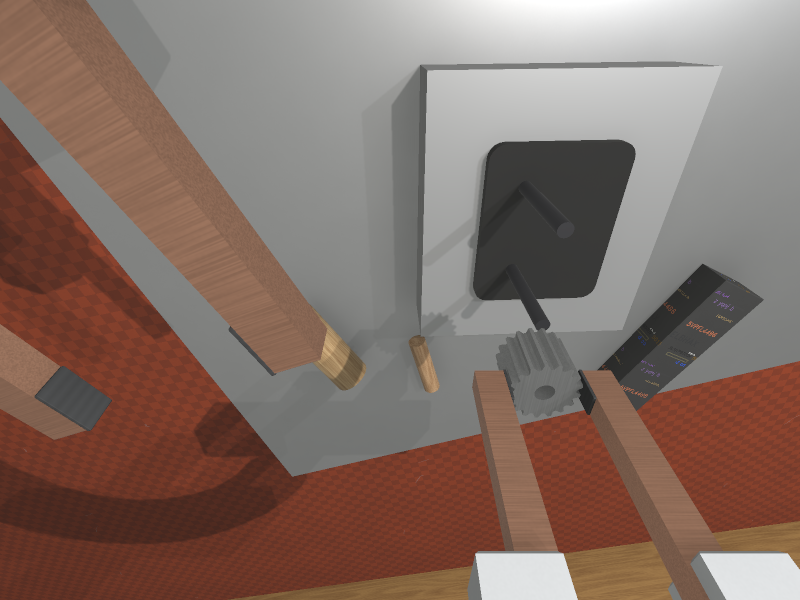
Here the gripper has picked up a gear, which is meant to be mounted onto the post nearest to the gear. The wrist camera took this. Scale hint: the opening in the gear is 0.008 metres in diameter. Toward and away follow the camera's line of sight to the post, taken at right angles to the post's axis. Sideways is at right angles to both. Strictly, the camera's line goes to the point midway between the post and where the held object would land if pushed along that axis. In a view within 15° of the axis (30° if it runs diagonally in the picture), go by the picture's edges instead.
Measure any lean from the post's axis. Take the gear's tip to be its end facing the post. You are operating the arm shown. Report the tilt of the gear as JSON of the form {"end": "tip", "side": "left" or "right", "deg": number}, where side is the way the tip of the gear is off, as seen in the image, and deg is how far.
{"end": "tip", "side": "right", "deg": 2}
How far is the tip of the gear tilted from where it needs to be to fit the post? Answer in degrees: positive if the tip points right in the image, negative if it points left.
+2°
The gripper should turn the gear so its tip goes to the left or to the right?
So the tip goes to the left.
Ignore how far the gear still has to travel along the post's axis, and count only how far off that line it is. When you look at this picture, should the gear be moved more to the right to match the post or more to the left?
right
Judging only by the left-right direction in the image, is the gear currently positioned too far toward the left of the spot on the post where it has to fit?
Yes
